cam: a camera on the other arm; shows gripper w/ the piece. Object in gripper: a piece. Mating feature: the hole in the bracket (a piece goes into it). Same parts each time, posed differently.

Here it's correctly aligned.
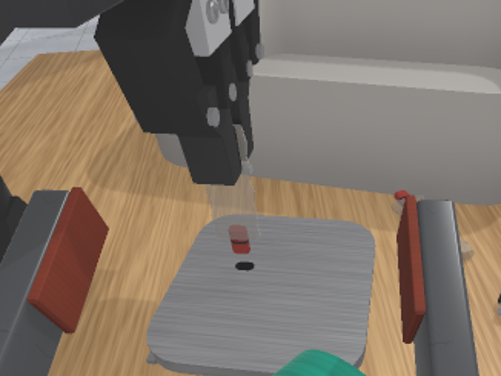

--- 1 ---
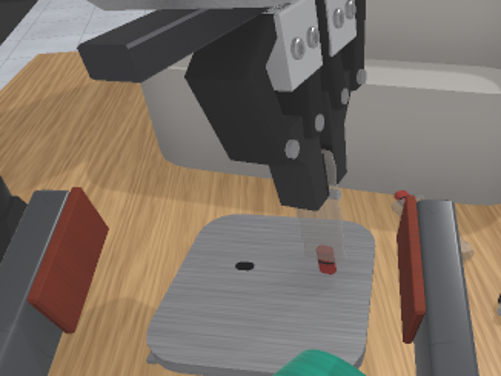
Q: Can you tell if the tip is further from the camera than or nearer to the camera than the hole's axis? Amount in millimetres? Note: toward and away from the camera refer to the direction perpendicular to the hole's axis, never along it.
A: nearer, 9 mm

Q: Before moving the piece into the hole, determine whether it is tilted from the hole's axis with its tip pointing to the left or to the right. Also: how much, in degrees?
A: right, 5.1°

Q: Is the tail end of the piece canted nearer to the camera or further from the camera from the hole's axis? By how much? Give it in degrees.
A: further, 1.7°

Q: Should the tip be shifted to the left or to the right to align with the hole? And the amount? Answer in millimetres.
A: left, 32 mm
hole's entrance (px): [244, 266]
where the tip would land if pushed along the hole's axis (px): [328, 271]
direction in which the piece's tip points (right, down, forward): [0.12, 0.75, 0.65]

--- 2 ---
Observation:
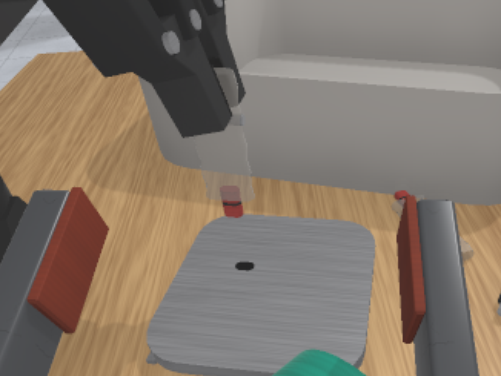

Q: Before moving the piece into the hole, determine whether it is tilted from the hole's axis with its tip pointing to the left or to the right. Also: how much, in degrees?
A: left, 0.2°

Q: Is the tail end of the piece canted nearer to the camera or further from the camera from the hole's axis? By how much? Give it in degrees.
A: nearer, 0.1°

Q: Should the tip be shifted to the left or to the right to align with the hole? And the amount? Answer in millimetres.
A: 0 mm
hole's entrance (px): [244, 266]
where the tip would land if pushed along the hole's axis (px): [244, 266]
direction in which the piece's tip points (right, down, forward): [0.03, 0.74, 0.67]

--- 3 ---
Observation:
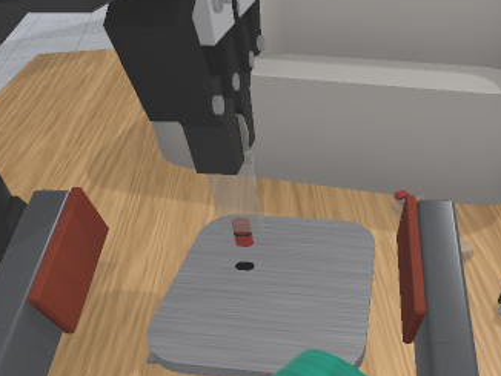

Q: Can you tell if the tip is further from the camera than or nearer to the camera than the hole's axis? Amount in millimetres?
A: further, 3 mm

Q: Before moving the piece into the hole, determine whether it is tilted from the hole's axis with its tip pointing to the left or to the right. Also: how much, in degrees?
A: right, 0.6°

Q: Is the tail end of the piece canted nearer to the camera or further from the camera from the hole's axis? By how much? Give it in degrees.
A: further, 2.3°

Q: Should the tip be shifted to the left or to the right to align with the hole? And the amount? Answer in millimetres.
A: left, 2 mm
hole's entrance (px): [244, 266]
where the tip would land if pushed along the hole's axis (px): [248, 261]
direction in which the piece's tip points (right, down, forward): [0.05, 0.77, 0.64]

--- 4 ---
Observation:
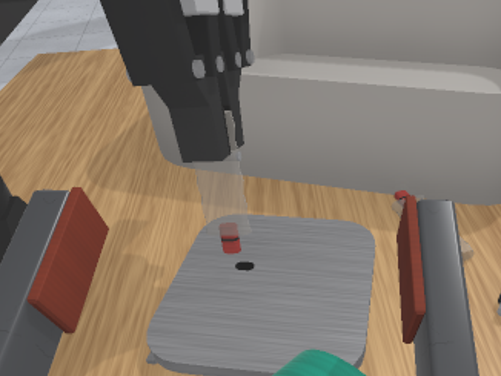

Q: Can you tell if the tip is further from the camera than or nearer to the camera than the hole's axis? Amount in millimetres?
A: nearer, 1 mm

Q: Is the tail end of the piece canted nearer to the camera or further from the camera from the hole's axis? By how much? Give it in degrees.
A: further, 15.7°

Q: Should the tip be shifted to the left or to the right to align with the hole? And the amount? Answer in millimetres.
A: right, 3 mm
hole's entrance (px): [244, 266]
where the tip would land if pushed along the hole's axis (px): [236, 269]
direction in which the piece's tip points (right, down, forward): [0.07, 0.89, 0.44]
